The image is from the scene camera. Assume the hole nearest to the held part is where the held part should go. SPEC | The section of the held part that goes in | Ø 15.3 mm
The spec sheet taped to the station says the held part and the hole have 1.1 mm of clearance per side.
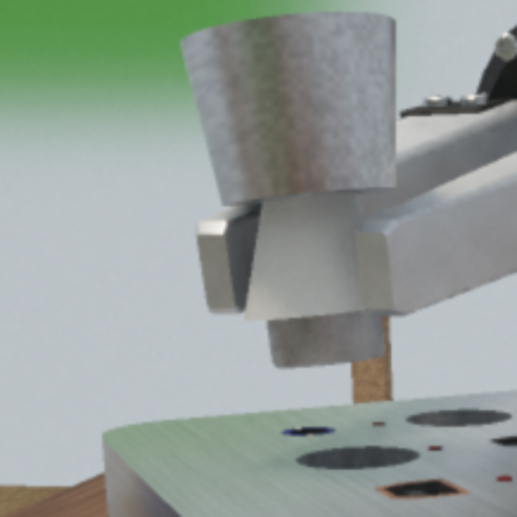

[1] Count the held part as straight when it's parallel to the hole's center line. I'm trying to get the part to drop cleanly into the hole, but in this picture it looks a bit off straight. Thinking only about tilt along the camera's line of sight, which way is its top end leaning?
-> Away from the camera
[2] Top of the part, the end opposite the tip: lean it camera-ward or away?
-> Camera-ward
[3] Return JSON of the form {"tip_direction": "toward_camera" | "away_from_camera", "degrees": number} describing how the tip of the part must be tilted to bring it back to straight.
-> {"tip_direction": "away_from_camera", "degrees": 2}
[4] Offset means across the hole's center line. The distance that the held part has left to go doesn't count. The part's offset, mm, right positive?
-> -3.3 mm
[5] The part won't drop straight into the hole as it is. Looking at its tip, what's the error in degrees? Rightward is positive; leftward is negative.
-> +4°
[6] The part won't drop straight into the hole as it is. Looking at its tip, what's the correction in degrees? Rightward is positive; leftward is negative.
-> -4°
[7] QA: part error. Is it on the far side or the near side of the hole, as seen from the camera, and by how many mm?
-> Near side, 4.6 mm
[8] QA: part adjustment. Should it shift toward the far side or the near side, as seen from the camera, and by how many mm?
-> Far side, 4.6 mm
